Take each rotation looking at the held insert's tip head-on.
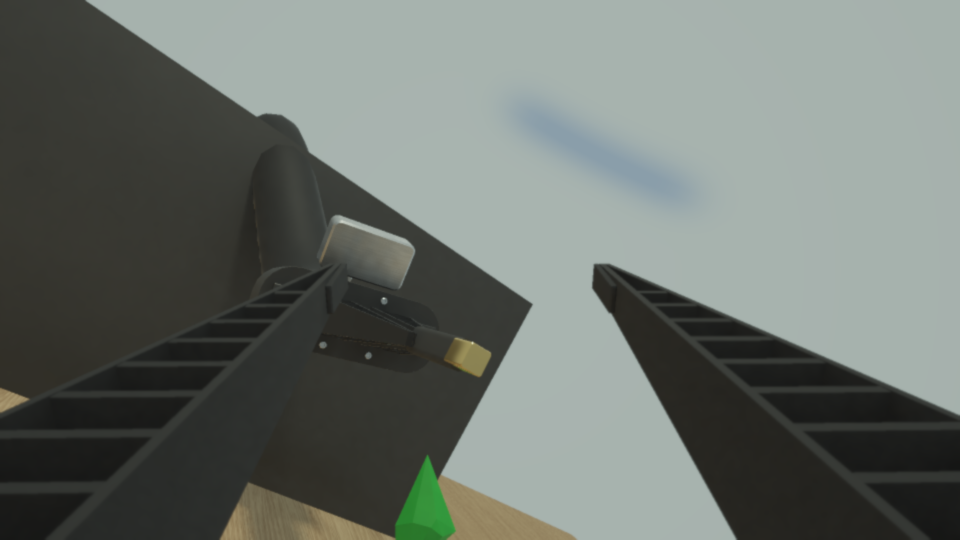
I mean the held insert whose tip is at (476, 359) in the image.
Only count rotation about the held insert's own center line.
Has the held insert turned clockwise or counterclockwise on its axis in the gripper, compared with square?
clockwise
